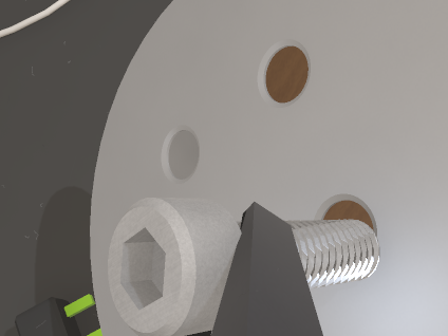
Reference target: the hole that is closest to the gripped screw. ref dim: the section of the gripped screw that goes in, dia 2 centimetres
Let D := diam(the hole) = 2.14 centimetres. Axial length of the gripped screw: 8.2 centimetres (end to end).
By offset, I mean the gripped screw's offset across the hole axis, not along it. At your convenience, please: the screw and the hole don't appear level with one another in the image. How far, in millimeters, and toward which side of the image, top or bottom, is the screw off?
Toward the bottom, 5.6 mm

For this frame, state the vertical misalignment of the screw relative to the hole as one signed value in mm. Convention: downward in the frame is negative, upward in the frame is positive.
-5.6 mm

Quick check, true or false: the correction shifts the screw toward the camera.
False
